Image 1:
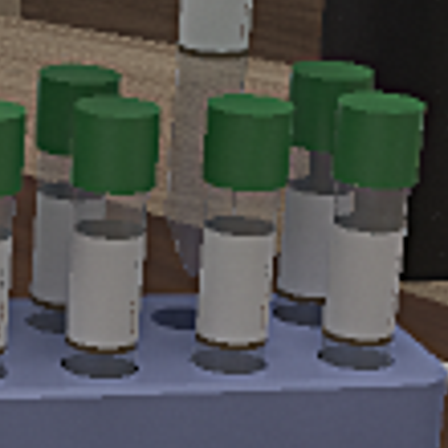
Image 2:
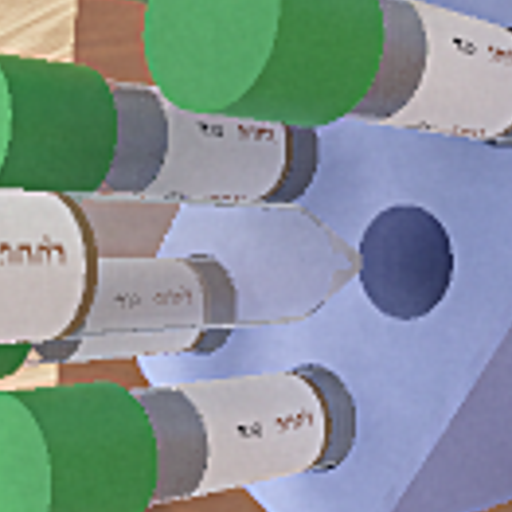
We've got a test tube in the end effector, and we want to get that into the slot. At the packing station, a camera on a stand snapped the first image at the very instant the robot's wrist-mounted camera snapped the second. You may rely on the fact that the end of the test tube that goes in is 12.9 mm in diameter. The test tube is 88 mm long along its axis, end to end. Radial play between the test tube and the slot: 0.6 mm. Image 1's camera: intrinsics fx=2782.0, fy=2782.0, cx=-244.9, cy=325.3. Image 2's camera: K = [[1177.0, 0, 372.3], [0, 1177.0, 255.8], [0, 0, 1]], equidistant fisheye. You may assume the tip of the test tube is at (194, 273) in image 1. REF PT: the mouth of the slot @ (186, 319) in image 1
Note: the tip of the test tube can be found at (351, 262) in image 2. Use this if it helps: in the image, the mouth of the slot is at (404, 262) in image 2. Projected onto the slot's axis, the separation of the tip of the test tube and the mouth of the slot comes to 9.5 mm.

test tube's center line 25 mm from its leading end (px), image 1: (204, 147)
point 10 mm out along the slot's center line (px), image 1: (190, 269)
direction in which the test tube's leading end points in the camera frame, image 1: [-0.03, 0.95, 0.32]
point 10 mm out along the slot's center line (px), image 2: (354, 262)
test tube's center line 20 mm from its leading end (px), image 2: (233, 264)
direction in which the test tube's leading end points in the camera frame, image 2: [0.59, 0.00, 0.81]
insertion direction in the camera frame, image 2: [0.59, 0.00, 0.81]
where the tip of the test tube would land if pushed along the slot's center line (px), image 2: (398, 262)
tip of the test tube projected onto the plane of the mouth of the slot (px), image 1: (190, 320)
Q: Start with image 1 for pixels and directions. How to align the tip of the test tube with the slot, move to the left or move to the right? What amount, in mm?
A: 0.7 mm left
